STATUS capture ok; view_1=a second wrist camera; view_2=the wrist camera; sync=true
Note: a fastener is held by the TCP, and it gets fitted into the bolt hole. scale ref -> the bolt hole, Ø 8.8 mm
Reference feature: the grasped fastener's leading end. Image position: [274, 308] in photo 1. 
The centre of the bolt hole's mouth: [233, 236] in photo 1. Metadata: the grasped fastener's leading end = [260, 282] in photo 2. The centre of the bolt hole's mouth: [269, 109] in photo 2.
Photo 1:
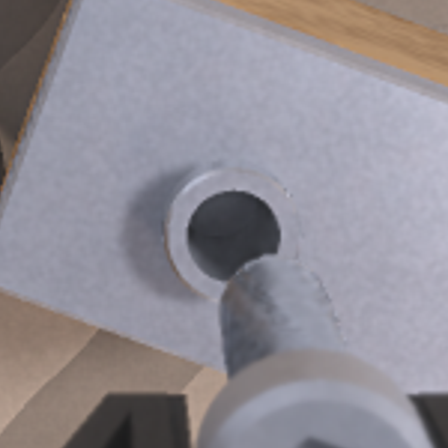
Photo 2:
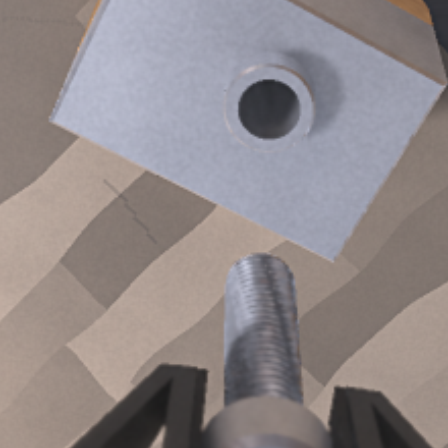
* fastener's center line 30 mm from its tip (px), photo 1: [305, 438]
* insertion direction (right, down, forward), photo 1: [0.00, -0.11, 0.99]
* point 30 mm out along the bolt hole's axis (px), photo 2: [264, 200]
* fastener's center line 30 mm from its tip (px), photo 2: [264, 428]
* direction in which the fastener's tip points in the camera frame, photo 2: [-0.02, -0.55, 0.84]
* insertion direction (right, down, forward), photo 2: [0.02, -0.56, 0.83]
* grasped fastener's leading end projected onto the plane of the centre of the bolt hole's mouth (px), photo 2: [267, 131]
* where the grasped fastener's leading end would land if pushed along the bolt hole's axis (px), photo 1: [231, 202]
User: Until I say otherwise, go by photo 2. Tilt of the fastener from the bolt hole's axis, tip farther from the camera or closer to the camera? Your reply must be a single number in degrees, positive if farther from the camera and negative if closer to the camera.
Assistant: 1.0
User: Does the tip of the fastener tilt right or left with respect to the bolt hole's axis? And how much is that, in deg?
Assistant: left, 2.1°
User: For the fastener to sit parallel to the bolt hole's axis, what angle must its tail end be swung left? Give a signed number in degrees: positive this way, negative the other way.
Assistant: 2.1
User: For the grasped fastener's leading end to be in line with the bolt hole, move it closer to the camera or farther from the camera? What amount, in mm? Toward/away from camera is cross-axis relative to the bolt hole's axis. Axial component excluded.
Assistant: closer, 3 mm
